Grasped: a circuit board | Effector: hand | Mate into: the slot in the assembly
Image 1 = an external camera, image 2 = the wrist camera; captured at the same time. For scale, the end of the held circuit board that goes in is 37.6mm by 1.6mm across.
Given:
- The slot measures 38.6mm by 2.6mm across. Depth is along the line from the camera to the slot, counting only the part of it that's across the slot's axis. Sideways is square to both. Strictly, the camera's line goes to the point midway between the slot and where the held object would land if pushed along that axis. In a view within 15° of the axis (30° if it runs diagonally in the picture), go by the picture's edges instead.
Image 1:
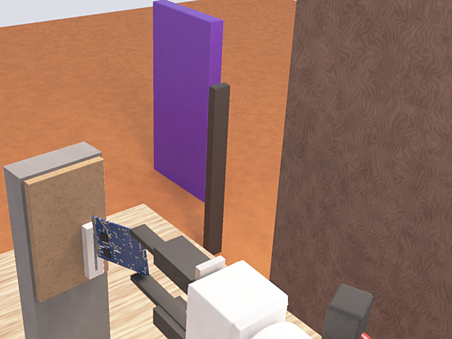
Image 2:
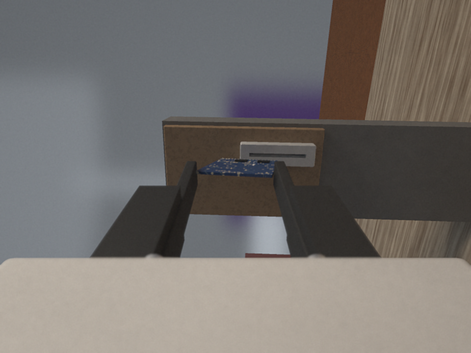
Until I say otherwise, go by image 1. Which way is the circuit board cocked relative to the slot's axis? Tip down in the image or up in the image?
down

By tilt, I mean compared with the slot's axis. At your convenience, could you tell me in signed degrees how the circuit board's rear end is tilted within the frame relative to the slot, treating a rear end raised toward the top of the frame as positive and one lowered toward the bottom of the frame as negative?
+12°

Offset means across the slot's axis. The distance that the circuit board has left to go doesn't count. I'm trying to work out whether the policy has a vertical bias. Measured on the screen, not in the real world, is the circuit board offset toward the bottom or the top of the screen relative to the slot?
Top

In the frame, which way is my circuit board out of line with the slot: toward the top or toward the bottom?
top

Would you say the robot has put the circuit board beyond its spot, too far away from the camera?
No
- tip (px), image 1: (94, 236)
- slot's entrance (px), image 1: (95, 251)
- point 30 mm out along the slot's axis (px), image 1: (116, 268)
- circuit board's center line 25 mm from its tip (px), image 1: (115, 243)
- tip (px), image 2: (249, 160)
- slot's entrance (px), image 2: (277, 155)
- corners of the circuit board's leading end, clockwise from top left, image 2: (221, 158), (277, 160), (277, 162), (221, 160)
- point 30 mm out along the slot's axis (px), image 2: (282, 168)
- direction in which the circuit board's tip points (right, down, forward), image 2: [0.18, -0.17, 0.97]
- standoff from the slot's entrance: 0.005 m
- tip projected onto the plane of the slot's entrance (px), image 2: (249, 158)
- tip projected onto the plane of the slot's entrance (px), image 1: (91, 233)
